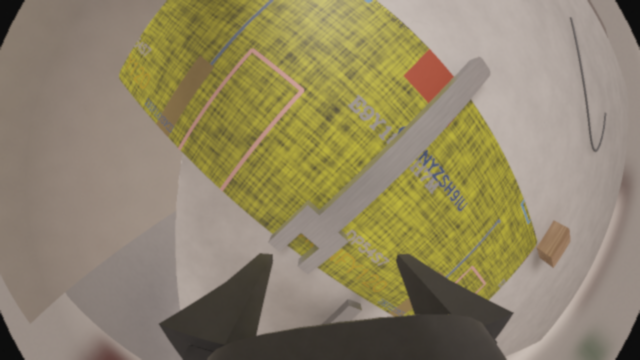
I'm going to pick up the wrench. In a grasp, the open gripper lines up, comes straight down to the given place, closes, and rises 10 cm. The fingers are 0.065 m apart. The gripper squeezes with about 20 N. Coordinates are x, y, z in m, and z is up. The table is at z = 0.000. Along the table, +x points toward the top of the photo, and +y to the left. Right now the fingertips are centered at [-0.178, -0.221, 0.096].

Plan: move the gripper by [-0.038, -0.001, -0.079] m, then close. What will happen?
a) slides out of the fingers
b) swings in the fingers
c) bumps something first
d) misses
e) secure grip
d

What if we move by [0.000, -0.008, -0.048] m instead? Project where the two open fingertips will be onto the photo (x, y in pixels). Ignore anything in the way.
[297, 219] and [386, 220]

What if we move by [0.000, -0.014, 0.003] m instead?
[299, 261] and [421, 257]
